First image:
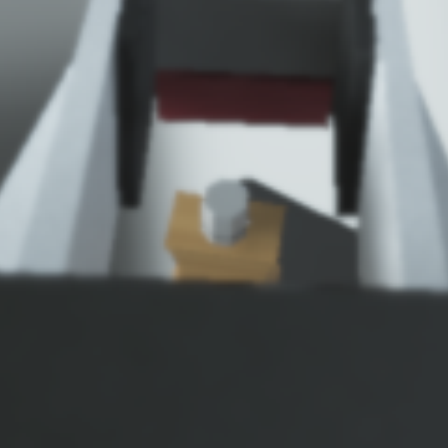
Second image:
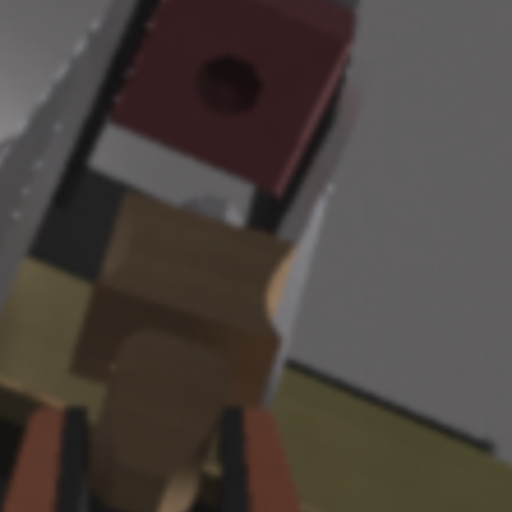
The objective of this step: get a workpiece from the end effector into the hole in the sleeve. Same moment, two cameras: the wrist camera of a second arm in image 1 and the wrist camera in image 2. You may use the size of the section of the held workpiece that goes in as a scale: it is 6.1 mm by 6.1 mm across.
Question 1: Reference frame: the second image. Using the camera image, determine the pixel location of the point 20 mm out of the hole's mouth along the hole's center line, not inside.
(204, 172)
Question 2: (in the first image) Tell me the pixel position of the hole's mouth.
(245, 61)
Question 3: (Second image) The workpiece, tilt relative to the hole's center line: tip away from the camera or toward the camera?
away
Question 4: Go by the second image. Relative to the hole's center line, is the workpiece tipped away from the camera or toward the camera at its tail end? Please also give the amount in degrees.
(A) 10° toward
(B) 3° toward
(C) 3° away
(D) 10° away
B
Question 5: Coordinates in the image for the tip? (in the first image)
(225, 197)
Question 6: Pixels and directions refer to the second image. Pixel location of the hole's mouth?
(228, 85)
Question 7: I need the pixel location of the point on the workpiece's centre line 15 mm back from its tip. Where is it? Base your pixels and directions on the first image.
(224, 252)
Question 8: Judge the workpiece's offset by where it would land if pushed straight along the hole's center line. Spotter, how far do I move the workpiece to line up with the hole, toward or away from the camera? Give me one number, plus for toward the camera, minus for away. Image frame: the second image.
+0.9 mm
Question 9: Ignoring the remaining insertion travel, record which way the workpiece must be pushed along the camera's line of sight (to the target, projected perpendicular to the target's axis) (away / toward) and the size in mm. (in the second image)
Toward, 0.9 mm
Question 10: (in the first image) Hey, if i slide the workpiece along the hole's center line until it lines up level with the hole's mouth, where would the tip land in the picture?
(231, 64)
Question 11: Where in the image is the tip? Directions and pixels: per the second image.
(208, 223)
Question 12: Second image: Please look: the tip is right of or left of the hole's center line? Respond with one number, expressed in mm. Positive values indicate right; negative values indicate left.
+1.6
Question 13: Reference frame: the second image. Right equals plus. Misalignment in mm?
1.6 mm
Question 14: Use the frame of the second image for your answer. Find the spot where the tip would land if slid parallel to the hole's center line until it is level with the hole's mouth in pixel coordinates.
(240, 96)
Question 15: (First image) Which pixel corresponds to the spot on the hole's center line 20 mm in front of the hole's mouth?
(240, 160)
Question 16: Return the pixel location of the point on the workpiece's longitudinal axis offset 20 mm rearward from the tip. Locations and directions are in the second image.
(181, 327)
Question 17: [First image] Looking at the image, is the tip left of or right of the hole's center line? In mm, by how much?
left, 1.7 mm
